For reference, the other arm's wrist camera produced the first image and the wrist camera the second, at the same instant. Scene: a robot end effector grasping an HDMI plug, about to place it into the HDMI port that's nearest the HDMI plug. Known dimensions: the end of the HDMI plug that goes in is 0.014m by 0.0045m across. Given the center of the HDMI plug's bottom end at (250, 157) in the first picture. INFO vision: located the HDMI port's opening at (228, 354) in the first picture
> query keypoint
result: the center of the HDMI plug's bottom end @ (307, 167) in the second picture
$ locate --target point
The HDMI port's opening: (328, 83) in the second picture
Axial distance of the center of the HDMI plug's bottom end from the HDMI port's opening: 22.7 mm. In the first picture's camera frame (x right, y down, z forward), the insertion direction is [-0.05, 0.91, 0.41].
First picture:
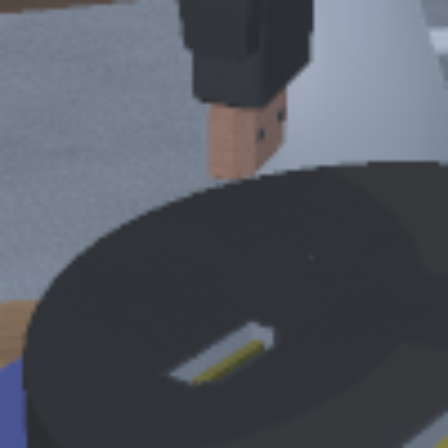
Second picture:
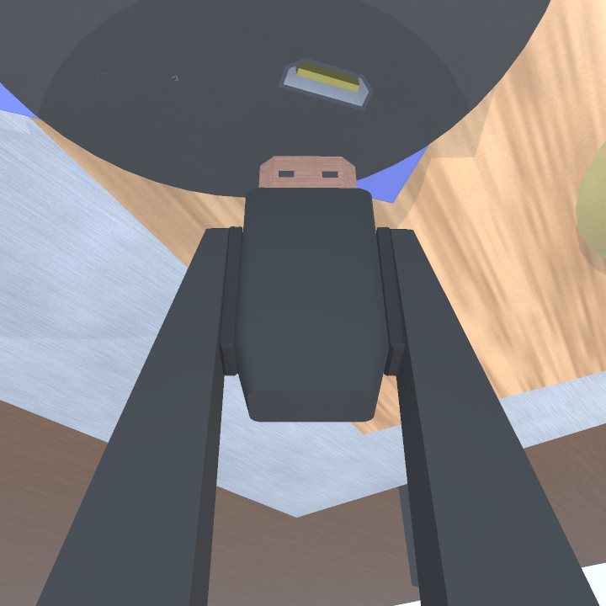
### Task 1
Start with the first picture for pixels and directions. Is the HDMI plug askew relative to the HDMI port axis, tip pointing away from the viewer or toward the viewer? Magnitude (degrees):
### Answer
toward, 1.4°
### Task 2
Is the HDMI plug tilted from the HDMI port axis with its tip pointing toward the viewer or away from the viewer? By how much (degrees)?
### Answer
toward, 1.4°
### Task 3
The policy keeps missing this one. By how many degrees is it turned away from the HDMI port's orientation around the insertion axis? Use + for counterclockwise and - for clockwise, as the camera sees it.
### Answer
18.3°
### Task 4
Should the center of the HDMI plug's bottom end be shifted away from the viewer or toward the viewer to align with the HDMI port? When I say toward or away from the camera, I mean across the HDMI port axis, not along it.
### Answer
toward
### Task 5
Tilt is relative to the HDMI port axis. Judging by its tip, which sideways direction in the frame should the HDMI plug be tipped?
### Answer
Right
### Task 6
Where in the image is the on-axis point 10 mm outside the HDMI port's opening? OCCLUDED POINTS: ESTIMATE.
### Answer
(228, 276)
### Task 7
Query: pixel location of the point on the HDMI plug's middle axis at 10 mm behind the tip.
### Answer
(253, 72)
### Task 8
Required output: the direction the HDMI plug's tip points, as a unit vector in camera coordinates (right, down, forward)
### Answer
[-0.08, 0.92, 0.38]
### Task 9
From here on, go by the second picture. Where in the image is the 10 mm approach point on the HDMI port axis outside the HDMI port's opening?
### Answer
(332, 118)
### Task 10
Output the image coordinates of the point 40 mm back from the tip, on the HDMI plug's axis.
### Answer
(312, 405)
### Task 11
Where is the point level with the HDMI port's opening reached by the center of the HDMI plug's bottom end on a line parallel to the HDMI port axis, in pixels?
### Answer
(301, 79)
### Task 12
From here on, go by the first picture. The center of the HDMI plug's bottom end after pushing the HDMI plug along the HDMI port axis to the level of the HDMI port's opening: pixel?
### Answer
(249, 336)
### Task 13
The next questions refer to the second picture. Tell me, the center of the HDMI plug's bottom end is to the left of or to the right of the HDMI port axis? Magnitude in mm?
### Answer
left, 4.5 mm
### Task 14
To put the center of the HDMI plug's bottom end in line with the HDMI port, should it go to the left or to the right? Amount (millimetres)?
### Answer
right, 4.5 mm
